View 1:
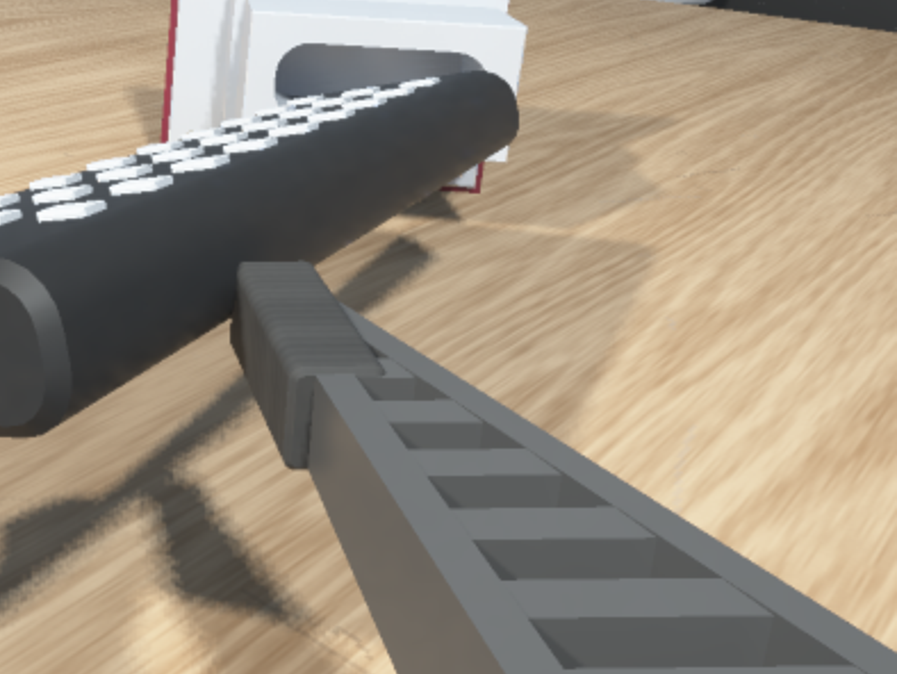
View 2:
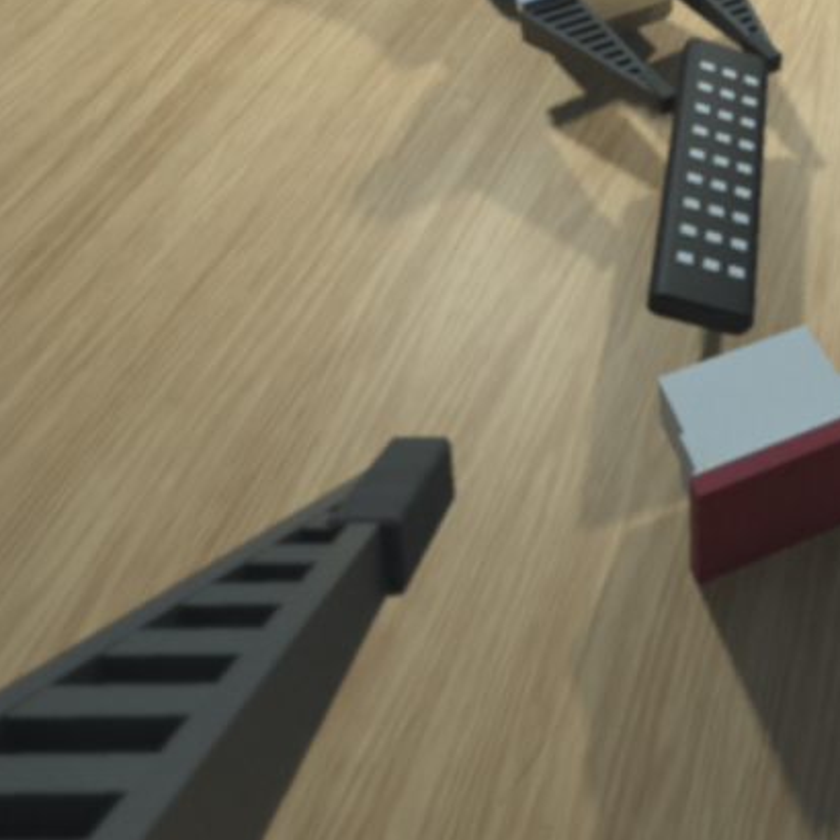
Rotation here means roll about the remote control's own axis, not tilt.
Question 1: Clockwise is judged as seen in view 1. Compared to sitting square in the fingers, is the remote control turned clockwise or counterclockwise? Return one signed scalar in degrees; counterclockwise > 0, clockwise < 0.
13

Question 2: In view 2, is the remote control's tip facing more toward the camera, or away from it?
Toward

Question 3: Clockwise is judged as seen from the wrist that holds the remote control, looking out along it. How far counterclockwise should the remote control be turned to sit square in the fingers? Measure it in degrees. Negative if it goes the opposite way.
-13

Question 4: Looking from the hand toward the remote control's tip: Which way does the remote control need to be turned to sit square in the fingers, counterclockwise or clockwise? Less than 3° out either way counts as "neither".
Clockwise
